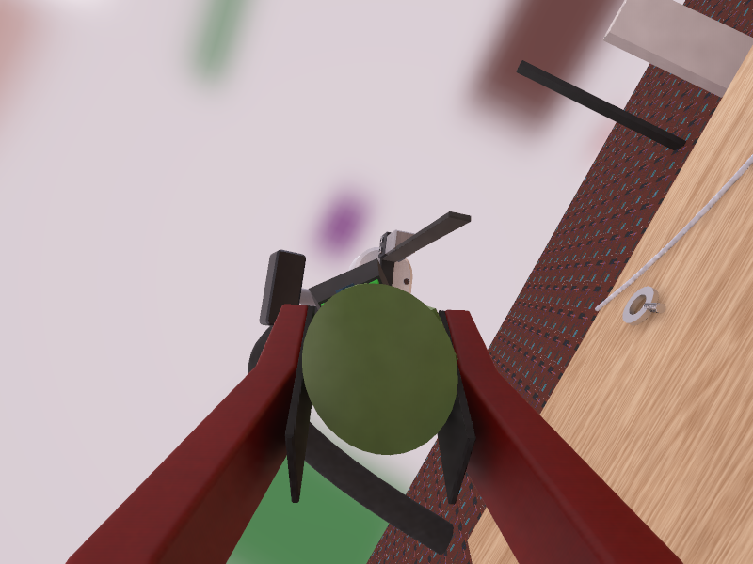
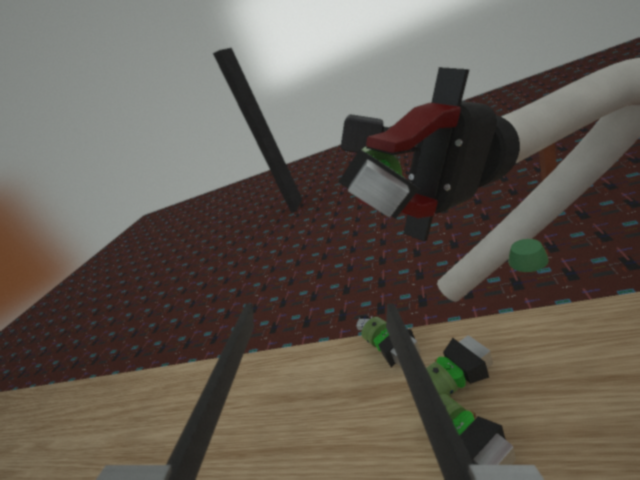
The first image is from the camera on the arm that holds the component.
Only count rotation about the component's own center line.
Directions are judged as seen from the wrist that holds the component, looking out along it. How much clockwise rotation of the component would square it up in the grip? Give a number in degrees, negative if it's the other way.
26.0

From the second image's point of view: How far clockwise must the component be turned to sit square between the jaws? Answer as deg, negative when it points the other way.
-26.0

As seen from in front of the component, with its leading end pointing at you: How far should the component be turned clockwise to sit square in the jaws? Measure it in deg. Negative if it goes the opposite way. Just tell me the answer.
-26.0

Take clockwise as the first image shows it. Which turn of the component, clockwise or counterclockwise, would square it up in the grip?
Clockwise

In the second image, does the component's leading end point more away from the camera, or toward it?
Toward
